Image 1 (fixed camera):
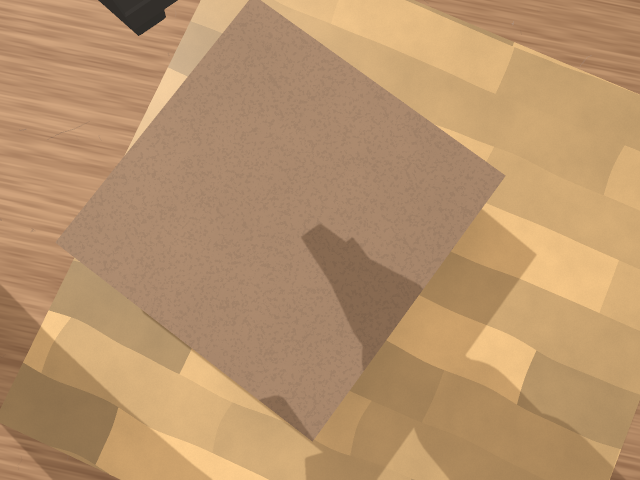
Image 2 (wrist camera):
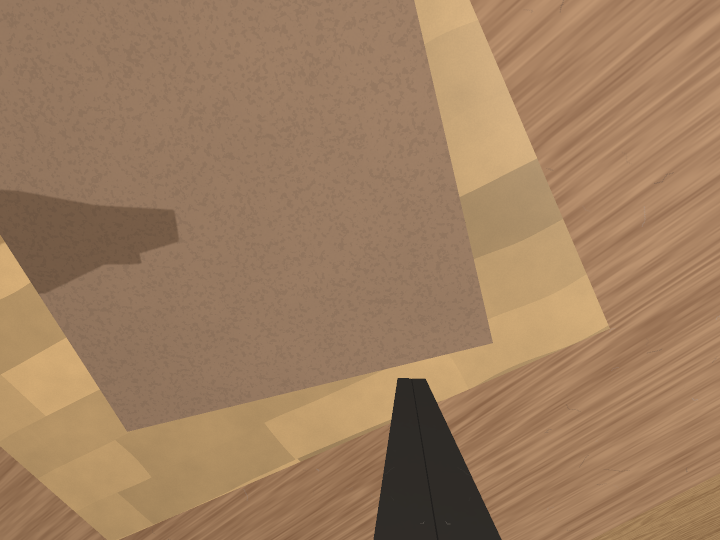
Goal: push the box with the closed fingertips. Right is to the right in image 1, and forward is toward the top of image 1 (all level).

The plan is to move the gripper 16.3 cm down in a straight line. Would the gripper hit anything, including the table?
Yes
